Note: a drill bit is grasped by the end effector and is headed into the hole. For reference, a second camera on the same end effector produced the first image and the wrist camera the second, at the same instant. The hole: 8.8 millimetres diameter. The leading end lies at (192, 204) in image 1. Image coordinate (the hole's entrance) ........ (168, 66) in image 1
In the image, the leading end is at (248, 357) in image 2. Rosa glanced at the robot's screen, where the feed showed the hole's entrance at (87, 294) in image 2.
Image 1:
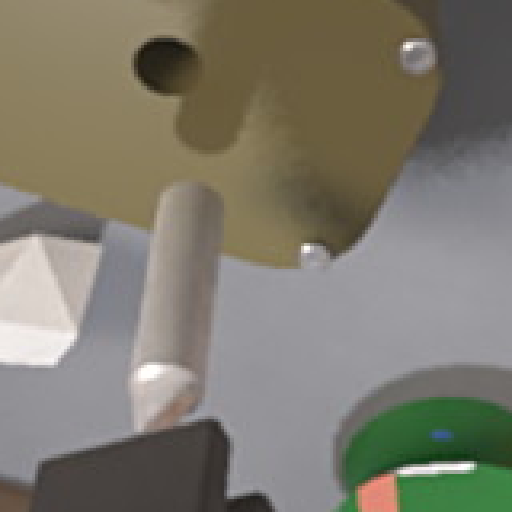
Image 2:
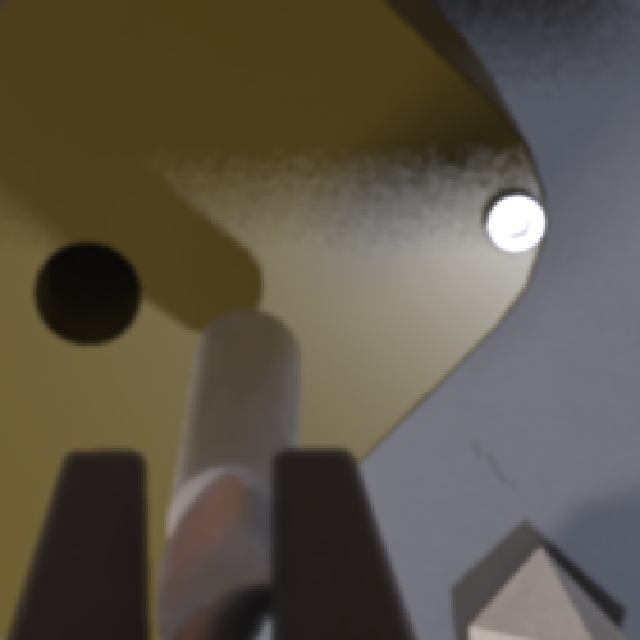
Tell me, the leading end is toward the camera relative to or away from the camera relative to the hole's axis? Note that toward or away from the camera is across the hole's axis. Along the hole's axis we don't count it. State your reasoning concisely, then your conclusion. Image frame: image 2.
Image 2: leading end at (248, 357), hole at (87, 294)
Image 1: leading end at (192, 204), hole at (168, 66)
Let g be the gap along the axis, d the offset away from image 2's camera, and s the offset to the right in image 2
s ≈ 12.8 mm
In image 2 it looks 2.8 mm out along the axis: 0.29 g + 0.95 d - 0.11 s = 2.8
In image 1 it looks 16.1 mm out along the axis: 0.56 g + 0.4 d + 0.73 s = 16.1
Solving: g = 11.4 mm, d = 1.0 mm
So: Away
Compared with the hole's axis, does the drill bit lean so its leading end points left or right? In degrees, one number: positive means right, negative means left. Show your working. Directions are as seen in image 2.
Leading end at (248, 357)
30 mm back along its center line: (234, 498)
If it were straight, that would be at (256, 500)
The difference has a component of 22.4 px left
At about 15.29 px/mm, that's 22.4 / 15.29 = 1.5 mm
Its tail end leans asin(1.5 / 30) = 3° that way, so its leading end points right
So: 3
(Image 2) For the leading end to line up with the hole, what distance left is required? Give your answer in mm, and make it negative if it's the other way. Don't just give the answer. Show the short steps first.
Leading end at (248, 357), hole at (87, 294)
Gap along the axis ≈ 11.4 mm
Pushed straight in, it lands at (245, 313)
Its miss has a component of 158.5 px right
Scale that way ≈ 12.35 px/mm
Offset = 158.5 / 12.35 = 12.8 mm
So: 12.8
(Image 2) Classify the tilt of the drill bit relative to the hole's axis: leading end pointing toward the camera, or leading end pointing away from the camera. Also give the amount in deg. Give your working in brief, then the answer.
Leading end at (248, 357)
30 mm back along its center line: (234, 498)
If it were straight, that would be at (256, 500)
The difference has a component of 0.5 px toward the camera
At about 14.27 px/mm, that's 0.5 / 14.27 = 0.0 mm
Its tail end leans asin(0.0 / 30) = 0° that way
So: 0°
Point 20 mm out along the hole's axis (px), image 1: (154, 164)
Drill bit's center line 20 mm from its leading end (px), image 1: (178, 305)
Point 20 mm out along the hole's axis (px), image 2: (76, 372)
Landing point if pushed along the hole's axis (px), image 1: (198, 149)
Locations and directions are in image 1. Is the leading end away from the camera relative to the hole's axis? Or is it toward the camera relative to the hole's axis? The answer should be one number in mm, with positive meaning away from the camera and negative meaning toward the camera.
11.8
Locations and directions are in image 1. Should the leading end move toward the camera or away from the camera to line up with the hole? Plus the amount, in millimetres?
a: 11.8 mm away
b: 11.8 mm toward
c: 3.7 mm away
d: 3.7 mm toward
b
